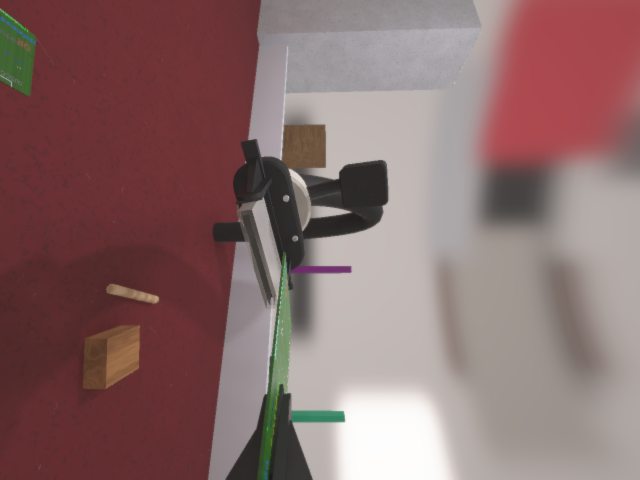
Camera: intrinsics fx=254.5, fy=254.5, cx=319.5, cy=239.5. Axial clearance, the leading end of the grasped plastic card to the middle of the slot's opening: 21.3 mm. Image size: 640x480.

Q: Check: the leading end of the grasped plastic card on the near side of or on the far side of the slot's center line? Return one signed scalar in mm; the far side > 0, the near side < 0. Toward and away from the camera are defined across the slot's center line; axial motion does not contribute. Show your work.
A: Tip at x=287, y=293, slot at x=259, y=263
Gap along the axis ≈ 21.3 mm
Pushed straight in, it lands at x=288, y=270
Its miss has a component of 3.2 px to the far side
Scale that way ≈ 1.59 px/mm
Offset = 3.2 / 1.59 = 2.0 mm
Final answer: 2.0

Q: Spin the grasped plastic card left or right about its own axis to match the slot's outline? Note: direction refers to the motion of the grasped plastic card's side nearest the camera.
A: Left

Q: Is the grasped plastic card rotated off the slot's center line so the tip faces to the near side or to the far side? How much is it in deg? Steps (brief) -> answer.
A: If it were straight, the grasped plastic card would be seen about 34° from end-on
It's seen about 52° from end-on
Its tail end leans 52 - 34 = 18° to the far side, so its tip points to the near side
Final answer: 18° to the near side

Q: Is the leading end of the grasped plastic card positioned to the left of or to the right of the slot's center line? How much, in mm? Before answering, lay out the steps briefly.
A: Tip at x=287, y=293, slot at x=259, y=263
Gap along the axis ≈ 21.3 mm
Pushed straight in, it lands at x=288, y=270
Its miss has a component of 30.0 px right
Scale that way ≈ 1.83 px/mm
Offset = 30.0 / 1.83 = 16.4 mm
Final answer: 16.4 mm right

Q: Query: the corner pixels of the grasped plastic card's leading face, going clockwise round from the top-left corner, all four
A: x=283, y=254, x=285, y=254, x=291, y=322, x=289, y=322

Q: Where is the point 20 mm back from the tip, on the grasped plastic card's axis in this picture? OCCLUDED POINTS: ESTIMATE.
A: x=284, y=330

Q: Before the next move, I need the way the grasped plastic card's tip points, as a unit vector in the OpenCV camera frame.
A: [-0.03, -0.64, 0.77]

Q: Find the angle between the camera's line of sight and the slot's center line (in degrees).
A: 29
